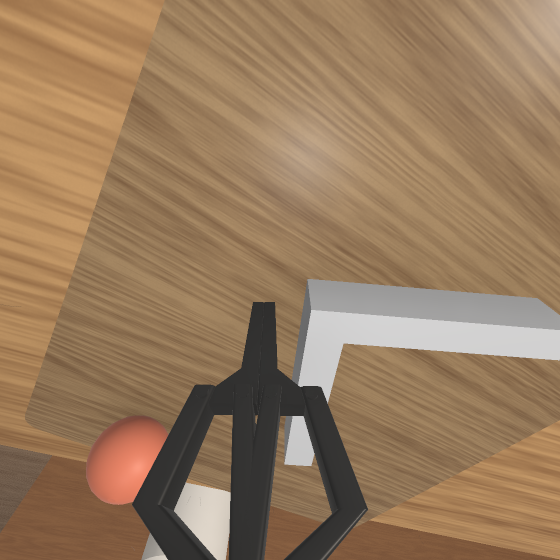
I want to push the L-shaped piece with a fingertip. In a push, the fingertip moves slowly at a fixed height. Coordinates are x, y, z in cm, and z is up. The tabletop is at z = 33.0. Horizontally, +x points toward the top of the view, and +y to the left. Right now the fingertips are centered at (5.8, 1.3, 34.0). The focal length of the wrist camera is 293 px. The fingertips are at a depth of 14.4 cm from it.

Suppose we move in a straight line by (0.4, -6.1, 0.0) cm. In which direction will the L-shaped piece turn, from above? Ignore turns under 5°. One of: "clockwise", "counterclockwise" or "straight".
clockwise

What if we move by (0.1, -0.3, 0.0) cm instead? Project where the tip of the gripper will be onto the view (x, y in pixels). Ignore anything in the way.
(270, 308)

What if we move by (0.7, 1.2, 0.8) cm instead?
(236, 308)
